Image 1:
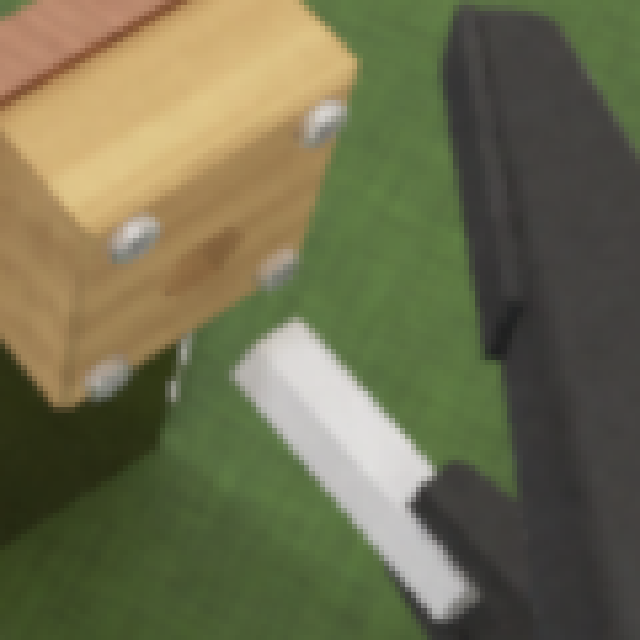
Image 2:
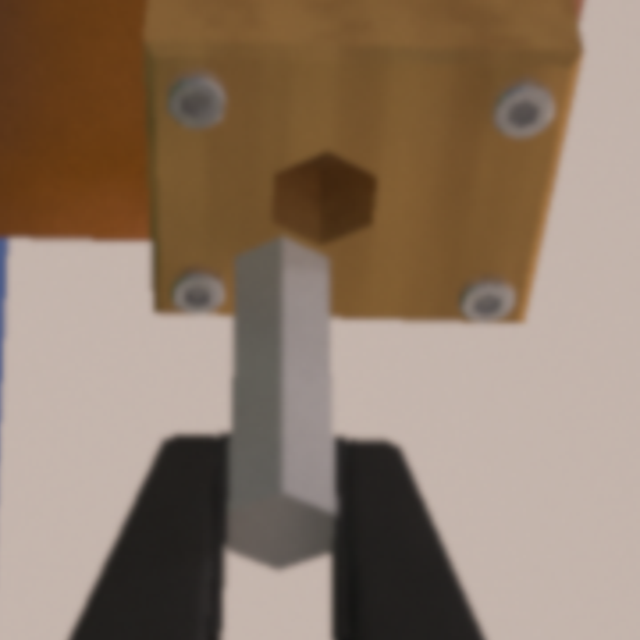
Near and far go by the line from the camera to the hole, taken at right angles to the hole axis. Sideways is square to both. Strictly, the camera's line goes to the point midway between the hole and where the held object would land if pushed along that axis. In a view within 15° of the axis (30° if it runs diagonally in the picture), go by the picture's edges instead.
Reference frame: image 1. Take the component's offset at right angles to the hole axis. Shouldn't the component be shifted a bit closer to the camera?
Yes
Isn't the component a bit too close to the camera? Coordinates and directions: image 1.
No
